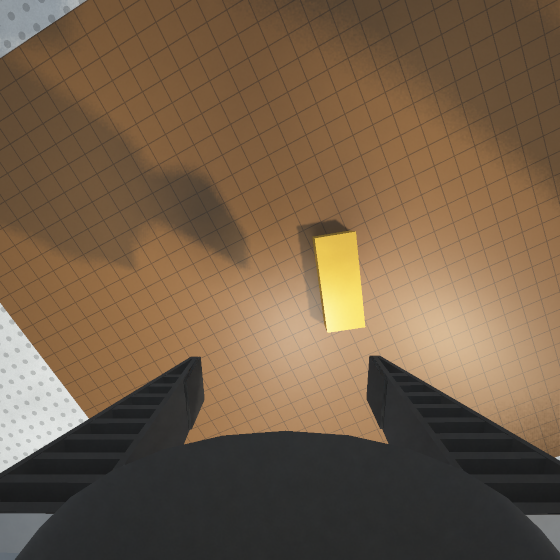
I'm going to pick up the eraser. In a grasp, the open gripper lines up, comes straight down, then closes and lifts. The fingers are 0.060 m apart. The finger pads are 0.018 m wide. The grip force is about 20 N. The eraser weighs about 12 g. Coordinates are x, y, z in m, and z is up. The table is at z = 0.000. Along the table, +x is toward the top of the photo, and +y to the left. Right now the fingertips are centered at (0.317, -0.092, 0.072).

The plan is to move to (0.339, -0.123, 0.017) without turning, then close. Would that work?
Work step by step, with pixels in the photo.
Open fingertips: (286, 282) and (396, 281)
Their height above the table: 0.017 m
Way in: clear.
Between the pads: nothing. They close 0.004 m short of it.
Answer: No

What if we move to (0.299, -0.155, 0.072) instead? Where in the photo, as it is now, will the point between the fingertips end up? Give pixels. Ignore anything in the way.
(450, 419)

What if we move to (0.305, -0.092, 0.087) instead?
(285, 438)

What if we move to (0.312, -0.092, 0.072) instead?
(284, 388)

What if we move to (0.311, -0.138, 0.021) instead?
(366, 332)

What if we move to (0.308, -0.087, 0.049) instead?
(272, 365)

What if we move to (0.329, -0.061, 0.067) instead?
(201, 340)

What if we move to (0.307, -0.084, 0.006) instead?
(270, 328)

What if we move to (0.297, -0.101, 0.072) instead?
(306, 424)
